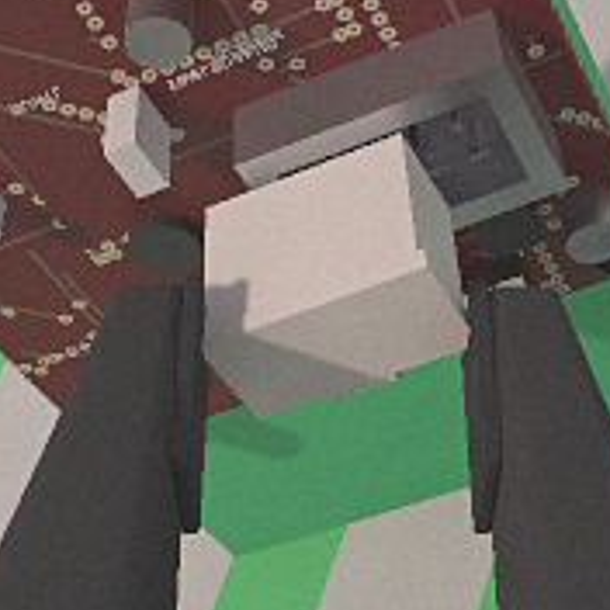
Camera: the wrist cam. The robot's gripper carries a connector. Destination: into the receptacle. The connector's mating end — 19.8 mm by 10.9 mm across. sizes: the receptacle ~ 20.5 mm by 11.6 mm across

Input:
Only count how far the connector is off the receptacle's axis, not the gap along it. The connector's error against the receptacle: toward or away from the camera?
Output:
Away

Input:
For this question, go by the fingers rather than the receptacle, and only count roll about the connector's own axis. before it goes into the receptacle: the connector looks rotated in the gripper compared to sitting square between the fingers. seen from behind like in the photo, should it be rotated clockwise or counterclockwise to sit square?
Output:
clockwise

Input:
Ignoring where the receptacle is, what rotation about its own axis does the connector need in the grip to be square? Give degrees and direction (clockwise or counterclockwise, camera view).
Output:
26° clockwise

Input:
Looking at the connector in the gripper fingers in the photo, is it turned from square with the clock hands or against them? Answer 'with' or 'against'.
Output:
against

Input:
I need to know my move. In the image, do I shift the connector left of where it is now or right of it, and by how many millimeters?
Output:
Right of it, 7.3 mm
